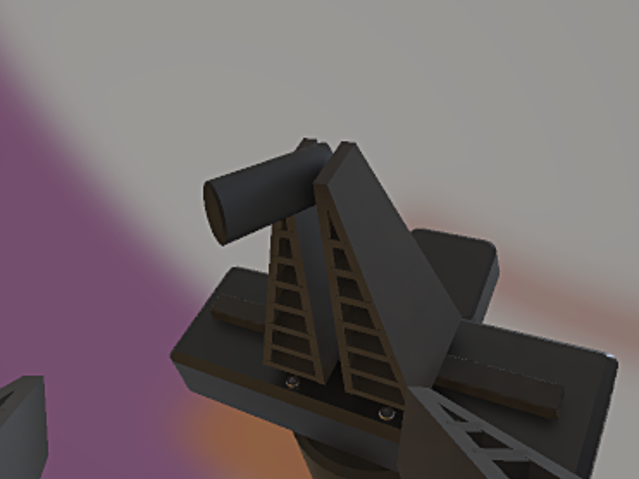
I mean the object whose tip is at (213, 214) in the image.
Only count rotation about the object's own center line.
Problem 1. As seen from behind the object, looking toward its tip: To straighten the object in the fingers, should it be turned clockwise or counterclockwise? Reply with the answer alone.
counterclockwise

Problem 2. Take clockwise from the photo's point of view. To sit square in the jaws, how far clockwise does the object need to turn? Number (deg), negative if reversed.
+15.7

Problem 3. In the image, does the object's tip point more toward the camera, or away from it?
toward
